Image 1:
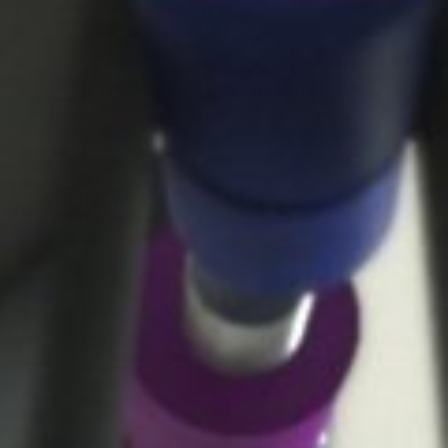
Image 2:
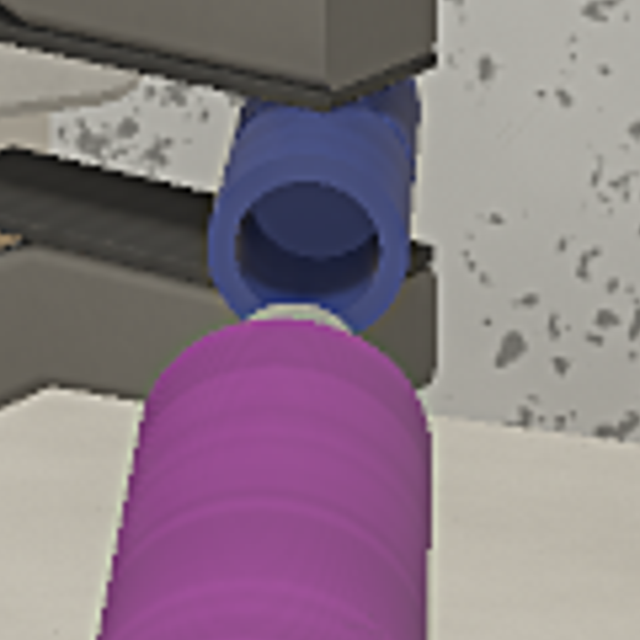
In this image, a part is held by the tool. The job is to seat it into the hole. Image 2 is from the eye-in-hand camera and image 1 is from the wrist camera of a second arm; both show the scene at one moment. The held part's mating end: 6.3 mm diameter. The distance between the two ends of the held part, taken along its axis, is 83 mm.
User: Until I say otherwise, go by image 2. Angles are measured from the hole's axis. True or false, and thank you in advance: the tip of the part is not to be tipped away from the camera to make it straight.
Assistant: False

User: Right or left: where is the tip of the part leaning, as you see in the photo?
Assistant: left

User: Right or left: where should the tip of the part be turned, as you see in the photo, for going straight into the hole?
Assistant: right

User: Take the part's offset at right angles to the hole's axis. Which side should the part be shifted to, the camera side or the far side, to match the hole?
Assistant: The camera side, 1.5 mm.

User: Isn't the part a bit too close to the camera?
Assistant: No
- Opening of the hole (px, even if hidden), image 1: (283, 188)
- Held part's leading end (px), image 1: (251, 268)
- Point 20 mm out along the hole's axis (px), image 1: (282, 325)
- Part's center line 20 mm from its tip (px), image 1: (231, 372)
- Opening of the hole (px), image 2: (307, 250)
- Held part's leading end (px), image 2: (294, 362)
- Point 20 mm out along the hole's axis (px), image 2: (279, 409)
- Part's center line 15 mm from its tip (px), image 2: (277, 520)
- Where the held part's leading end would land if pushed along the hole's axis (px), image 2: (308, 280)
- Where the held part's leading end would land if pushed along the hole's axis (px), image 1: (248, 186)

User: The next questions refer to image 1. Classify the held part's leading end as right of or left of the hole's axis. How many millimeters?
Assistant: 1.5 mm left

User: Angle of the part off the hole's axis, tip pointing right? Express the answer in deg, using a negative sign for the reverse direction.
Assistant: 4
